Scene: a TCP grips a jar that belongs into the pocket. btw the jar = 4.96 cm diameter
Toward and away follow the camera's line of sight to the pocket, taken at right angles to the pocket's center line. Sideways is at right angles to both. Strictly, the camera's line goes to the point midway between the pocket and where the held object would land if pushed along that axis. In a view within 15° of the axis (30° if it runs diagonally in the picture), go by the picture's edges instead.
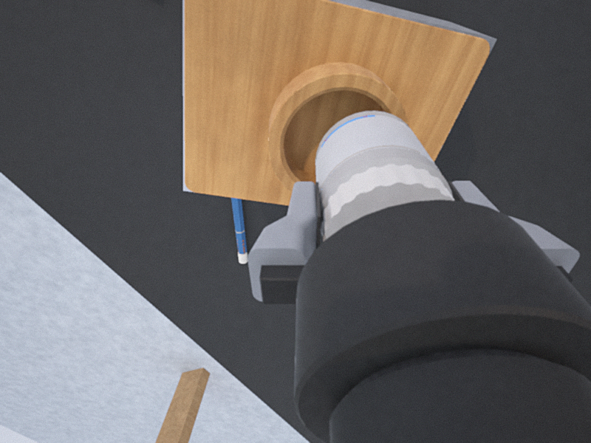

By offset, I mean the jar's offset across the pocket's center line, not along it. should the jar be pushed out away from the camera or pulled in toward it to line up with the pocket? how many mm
pulled in toward the camera, 8.9 mm
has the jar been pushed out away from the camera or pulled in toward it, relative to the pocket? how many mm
pushed out away from the camera, 8.9 mm
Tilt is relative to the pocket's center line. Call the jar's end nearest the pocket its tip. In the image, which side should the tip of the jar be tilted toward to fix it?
Left
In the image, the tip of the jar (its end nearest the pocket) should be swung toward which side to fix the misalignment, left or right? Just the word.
left
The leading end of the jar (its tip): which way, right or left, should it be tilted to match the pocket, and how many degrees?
Left, 3.2°
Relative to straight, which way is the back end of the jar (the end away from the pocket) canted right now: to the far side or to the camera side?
Camera side
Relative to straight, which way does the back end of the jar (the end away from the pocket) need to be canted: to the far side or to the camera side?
Far side
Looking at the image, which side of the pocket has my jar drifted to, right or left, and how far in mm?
Right, 10.1 mm
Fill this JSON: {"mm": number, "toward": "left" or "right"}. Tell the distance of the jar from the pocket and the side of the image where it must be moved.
{"mm": 10.1, "toward": "left"}
